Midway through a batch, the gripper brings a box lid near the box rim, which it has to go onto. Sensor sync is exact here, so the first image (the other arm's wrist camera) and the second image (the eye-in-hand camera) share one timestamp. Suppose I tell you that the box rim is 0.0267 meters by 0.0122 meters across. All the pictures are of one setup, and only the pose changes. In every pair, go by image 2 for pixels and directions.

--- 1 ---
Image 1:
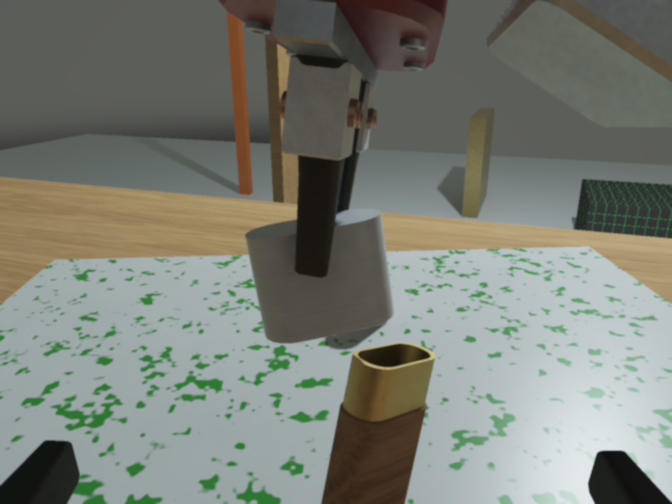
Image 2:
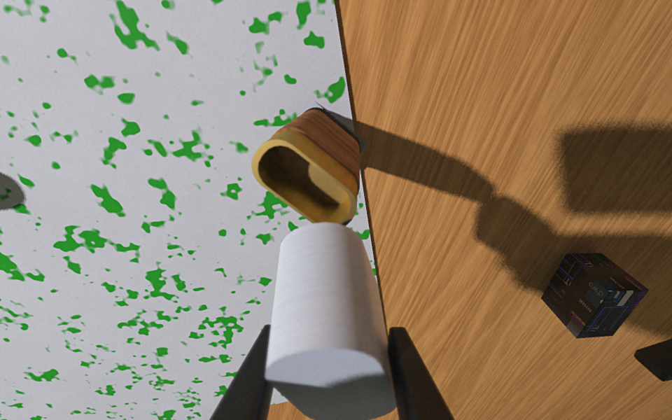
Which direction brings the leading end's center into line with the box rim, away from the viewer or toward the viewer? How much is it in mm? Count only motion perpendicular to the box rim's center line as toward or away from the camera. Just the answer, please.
Toward, 15 mm

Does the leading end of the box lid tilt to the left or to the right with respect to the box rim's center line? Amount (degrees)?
Left, 10.6°

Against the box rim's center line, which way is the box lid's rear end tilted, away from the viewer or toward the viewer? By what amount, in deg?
Away, 16.4°

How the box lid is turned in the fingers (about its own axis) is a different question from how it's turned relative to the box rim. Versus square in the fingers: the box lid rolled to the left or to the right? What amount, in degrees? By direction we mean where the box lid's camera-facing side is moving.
Left, 16.9°

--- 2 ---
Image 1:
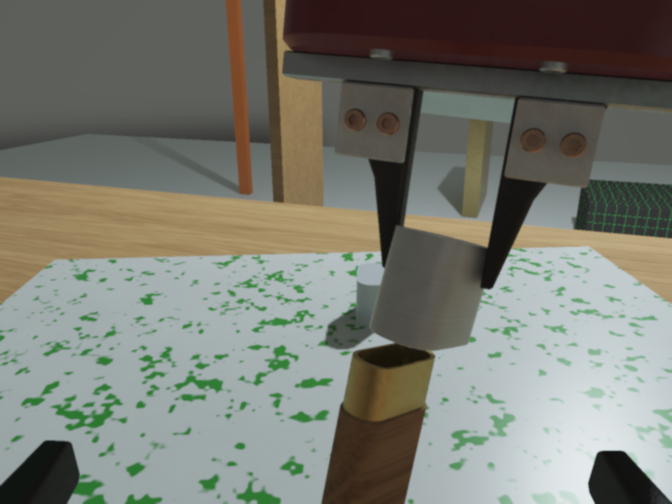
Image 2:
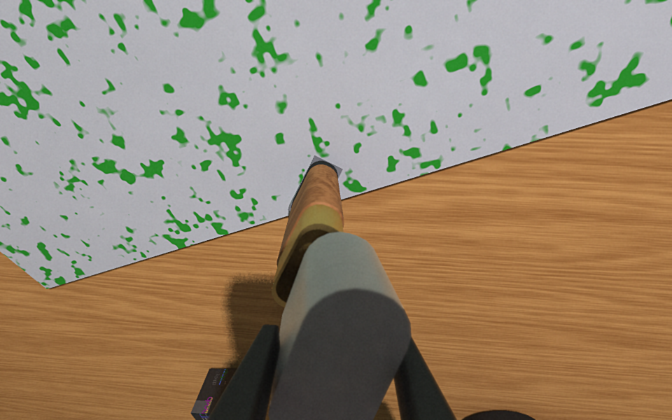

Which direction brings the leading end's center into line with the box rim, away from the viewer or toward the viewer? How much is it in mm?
Toward, 2 mm

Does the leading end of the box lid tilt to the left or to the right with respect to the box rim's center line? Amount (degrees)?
Left, 2.5°

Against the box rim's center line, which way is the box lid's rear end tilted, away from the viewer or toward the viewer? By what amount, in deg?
Toward, 5.3°

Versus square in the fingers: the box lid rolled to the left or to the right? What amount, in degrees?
Right, 19.4°

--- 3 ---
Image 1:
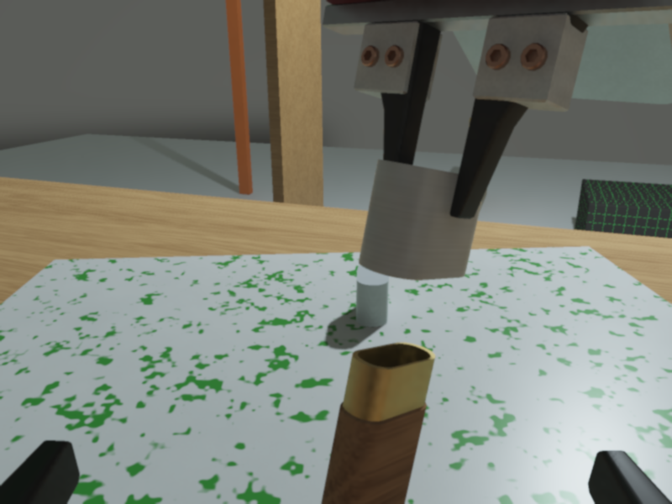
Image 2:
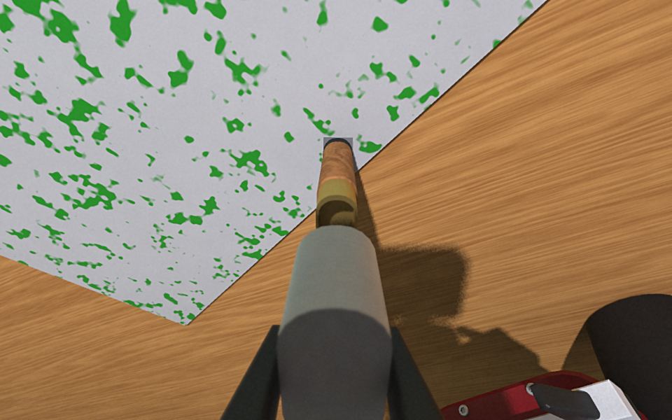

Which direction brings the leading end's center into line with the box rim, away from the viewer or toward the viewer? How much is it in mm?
0 mm

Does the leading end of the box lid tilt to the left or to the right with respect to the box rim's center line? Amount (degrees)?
0.0°

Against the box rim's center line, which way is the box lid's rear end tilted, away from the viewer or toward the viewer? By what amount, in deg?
0.0°

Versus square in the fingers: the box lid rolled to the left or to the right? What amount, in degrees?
0.0°
